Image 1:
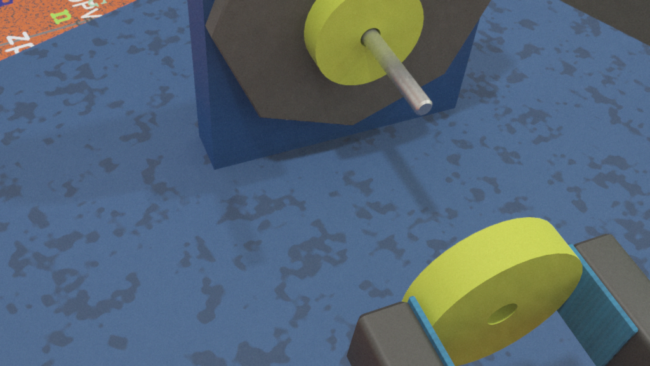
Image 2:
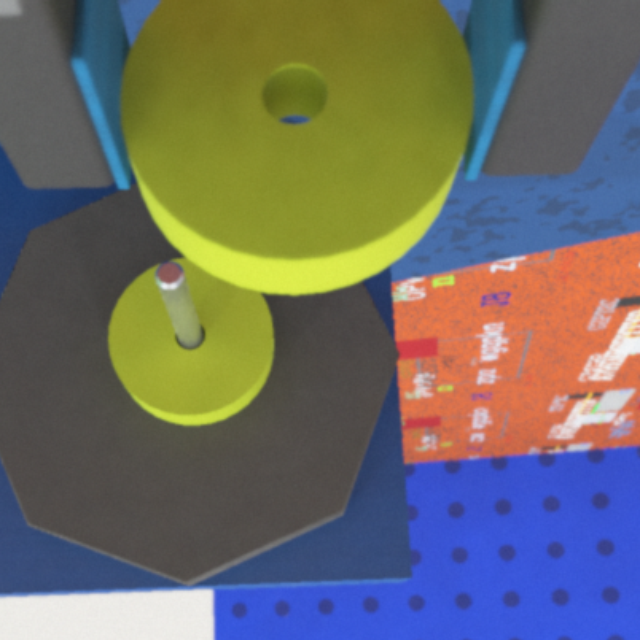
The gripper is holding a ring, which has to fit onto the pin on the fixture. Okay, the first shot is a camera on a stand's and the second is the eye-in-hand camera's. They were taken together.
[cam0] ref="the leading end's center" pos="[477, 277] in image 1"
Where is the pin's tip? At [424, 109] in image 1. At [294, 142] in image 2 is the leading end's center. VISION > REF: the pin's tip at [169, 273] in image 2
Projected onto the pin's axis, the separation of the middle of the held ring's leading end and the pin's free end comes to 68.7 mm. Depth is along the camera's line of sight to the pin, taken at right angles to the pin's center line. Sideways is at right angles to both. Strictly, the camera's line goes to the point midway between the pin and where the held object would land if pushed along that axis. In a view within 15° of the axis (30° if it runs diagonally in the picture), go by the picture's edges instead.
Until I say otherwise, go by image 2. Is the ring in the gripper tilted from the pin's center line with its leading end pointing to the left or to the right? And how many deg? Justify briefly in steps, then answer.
Leading end at [294, 142]
10 mm back along its center line: [294, 98]
If it were straight, that would be at [294, 98]
The difference has a component of 0.0 px to the left
At about 8.25 px/mm, that's 0.0 / 8.25 = 0.0 mm
Its back end leans asin(0.0 / 10) = 0° that way
=> 0 deg
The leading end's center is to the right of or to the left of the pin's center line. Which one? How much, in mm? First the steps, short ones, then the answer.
Leading end at [294, 142], pin at [169, 273]
Gap along the axis ≈ 68.7 mm
Pushed straight on, it lands at [293, 320]
Its miss has a component of 113.7 px to the right
Scale that way ≈ 4.73 px/mm
Offset = 113.7 / 4.73 = 24.0 mm
=> Right, 24.0 mm
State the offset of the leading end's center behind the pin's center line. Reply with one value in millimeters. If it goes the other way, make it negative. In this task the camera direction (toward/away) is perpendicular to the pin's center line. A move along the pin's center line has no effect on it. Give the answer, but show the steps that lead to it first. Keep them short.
Image 2: leading end at [294, 142], pin at [169, 273]
Image 1: leading end at [477, 277], pin at [424, 109]
Let g be the gap along the axis, d the offset away from image 2's camera, and s the offset to the right in image 2
s ≈ 24.0 mm
In image 2 it looks 10.8 mm out along the axis: 0.41 g + 0.9 d - 0.14 s = 10.8
In image 1 it looks 40.0 mm out along the axis: 0.8 g + 0.53 d - 0.28 s = 40.0
Solving: g = 68.7 mm, d = -15.6 mm
=> -15.6
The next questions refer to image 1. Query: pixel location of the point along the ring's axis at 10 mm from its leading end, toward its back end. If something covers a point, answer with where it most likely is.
[500, 311]
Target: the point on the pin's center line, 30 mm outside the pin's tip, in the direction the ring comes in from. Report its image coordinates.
[473, 173]
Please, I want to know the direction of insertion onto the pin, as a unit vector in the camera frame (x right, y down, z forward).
[-0.40, -0.70, 0.59]
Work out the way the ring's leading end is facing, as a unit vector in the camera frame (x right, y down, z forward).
[-0.40, -0.70, 0.59]
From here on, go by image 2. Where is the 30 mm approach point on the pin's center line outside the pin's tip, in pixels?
[146, 207]
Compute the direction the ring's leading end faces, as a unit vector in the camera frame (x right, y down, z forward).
[0.06, 0.17, 0.98]
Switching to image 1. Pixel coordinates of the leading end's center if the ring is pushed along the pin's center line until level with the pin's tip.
[356, 98]
